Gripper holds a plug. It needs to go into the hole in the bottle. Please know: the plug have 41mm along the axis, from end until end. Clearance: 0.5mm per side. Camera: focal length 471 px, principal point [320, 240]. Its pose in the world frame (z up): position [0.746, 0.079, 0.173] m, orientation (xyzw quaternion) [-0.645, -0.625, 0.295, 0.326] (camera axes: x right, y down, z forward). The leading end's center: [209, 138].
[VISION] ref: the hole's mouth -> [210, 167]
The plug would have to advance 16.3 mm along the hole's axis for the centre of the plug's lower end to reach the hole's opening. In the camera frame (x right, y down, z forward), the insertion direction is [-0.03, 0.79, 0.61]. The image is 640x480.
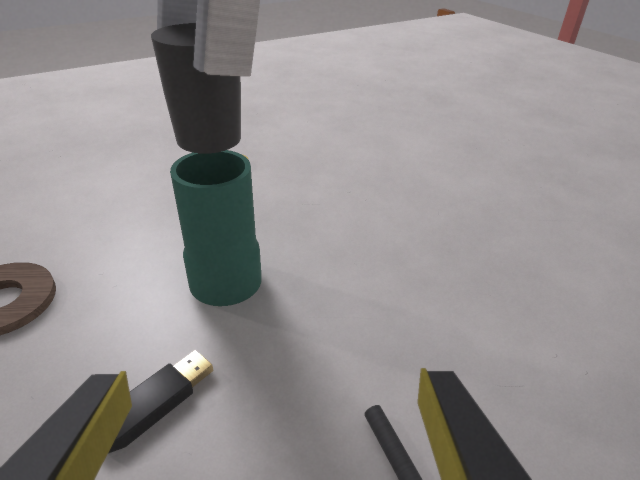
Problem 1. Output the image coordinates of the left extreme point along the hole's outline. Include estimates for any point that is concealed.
[176, 170]

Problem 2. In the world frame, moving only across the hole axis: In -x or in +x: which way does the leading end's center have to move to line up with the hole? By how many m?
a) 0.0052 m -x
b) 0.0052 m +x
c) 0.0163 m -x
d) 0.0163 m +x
a

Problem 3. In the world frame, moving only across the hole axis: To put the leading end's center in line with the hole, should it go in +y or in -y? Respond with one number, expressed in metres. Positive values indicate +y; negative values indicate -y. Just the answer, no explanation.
-0.0018

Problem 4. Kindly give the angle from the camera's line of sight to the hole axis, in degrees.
61°

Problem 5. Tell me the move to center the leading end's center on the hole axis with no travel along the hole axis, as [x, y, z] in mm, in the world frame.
[-5.2, -1.8, 0.0]

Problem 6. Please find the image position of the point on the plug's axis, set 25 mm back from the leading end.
[201, 78]

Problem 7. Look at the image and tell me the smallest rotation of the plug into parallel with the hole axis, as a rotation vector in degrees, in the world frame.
[0, 0, 0]

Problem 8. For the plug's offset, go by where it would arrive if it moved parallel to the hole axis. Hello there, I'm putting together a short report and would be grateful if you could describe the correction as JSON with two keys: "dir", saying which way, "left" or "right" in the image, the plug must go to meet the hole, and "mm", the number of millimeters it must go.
{"dir": "left", "mm": 0.8}

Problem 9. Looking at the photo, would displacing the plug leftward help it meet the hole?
Yes

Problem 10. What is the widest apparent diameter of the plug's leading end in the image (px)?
64 px

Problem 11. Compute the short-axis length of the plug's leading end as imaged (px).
28 px

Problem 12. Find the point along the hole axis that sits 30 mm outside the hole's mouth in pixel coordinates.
[202, 102]

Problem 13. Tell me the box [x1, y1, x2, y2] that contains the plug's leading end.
[176, 125, 240, 153]

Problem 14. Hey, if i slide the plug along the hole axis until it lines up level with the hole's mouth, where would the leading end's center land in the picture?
[213, 173]

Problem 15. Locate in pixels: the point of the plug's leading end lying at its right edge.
[240, 136]

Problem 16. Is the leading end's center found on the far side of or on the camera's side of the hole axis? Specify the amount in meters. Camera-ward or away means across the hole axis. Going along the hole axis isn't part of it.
camera's side, 0.0054 m

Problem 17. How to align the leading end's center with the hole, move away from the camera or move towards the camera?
away

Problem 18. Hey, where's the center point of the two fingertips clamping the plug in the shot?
[201, 56]
